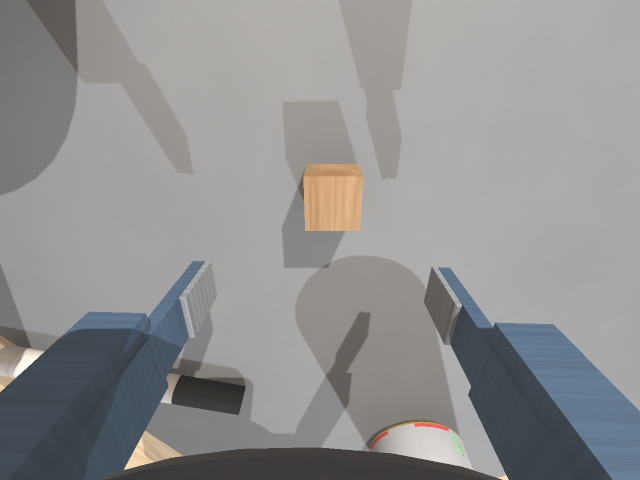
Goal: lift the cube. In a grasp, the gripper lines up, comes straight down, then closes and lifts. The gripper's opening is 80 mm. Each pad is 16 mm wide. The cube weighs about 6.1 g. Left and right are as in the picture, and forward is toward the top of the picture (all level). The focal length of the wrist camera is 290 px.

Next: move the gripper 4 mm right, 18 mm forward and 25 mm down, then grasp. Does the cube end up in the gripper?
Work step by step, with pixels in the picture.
Open fingertips: (237, 209) and (424, 214)
Their height above the table: 10 mm
Way in: clear.
The fingers overlap it by 12 mm from their tips.
Width at the pads: 21 mm
Once gripped, the pads press on it head-on.
Weight: about 6.1 g
Center of mass: (332, 196), 7 mm horizontally from the middle of where it's gripped
The pads can hold that.
Answer: Yes

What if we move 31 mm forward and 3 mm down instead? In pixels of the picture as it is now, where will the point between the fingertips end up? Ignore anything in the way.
(320, 198)

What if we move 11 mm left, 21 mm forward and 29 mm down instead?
(295, 203)

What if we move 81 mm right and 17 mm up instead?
(571, 313)

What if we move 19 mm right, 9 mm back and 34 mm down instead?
(359, 257)
